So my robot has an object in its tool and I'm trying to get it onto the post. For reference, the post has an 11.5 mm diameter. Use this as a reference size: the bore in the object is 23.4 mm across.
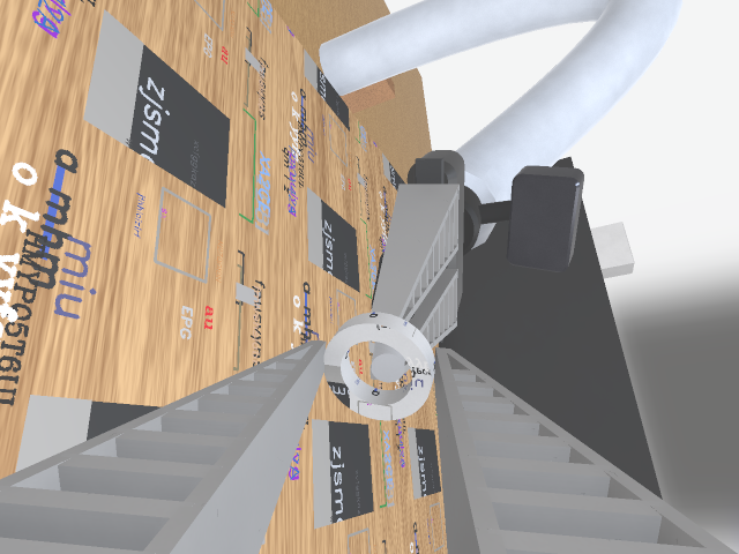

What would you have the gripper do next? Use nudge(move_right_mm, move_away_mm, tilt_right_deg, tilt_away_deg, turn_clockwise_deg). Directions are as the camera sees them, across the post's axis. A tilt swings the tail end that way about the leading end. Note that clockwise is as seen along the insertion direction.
nudge(2.1, 5.2, 11, -1, 0)
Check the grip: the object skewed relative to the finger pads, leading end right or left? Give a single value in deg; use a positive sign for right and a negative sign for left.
11
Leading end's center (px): [382, 360]
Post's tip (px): [387, 368]
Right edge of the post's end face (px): [404, 370]
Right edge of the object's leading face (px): [435, 372]
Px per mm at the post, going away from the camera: 2.5
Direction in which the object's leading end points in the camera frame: [0.28, -0.36, 0.89]
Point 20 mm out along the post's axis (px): [384, 405]
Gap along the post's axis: 3.5 mm
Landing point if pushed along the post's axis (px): [383, 354]
